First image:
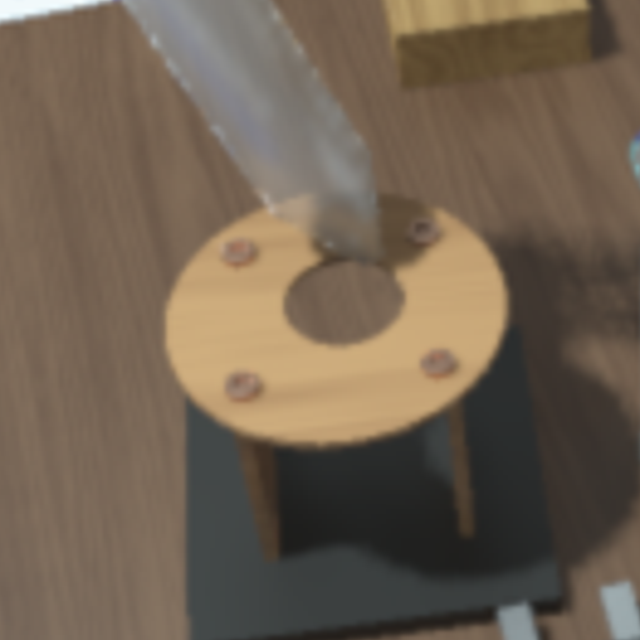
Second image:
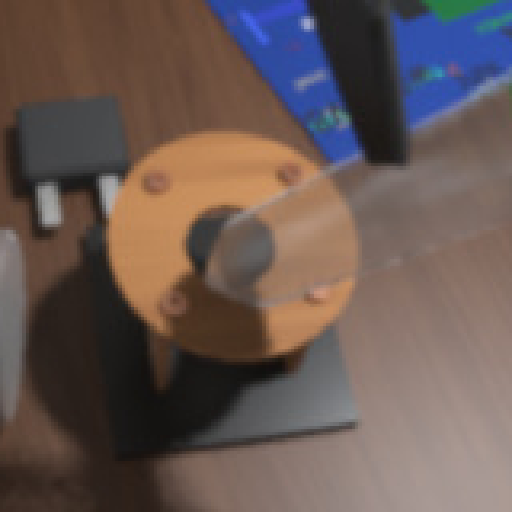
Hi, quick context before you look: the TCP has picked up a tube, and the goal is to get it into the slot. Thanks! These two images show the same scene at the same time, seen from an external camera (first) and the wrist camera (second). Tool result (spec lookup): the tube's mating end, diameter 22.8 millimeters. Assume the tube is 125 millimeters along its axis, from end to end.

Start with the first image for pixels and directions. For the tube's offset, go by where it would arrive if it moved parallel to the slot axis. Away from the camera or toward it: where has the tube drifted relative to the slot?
Away from it
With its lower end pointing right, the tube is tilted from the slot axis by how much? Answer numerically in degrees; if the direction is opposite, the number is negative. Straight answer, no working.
22
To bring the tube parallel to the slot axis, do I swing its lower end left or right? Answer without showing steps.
left
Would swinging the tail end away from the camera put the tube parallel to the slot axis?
no
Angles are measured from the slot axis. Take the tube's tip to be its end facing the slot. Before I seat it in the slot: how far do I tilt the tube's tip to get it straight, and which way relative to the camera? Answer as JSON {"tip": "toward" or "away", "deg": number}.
{"tip": "away", "deg": 17}
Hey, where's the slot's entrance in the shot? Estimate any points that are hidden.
(344,300)
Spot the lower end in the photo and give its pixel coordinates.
(370,256)
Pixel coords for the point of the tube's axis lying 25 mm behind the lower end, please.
(308,164)
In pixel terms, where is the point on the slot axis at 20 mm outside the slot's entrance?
(333,232)
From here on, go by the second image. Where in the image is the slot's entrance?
(230,245)
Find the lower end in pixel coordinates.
(214,278)
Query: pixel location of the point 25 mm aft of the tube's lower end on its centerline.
(267,255)
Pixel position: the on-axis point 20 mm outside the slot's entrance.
(239,205)
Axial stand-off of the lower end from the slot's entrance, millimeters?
1.5 mm
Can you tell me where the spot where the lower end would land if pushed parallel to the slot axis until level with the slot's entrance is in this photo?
(213,281)
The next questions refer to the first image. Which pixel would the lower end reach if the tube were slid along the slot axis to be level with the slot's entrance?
(371,261)
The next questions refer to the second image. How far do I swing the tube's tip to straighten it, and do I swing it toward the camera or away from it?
7°, toward the camera
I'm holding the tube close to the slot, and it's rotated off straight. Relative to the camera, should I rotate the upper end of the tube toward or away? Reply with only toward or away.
away
